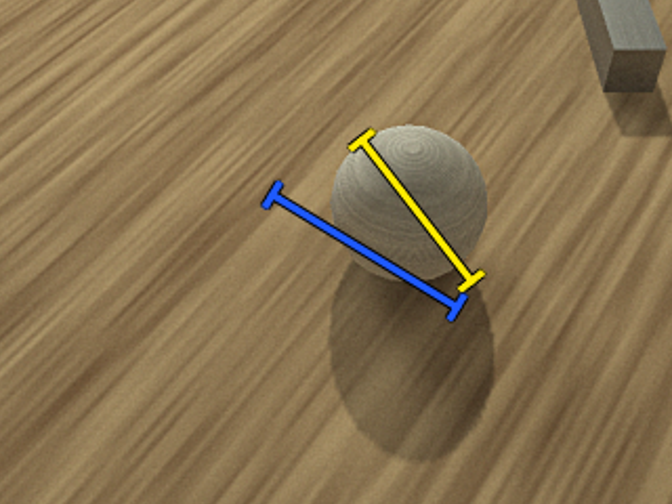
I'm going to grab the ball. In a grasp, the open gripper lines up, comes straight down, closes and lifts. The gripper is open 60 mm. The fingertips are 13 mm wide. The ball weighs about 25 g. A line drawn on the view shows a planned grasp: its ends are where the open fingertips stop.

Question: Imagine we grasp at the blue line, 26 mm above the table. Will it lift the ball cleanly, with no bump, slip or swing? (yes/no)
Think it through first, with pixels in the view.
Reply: Open fingertips: (272, 194) and (457, 307)
Way in: clear.
The fingers overlap it by 8 mm from their tips.
They only catch its edge, so the first finger pushes it aside.
Answer: no
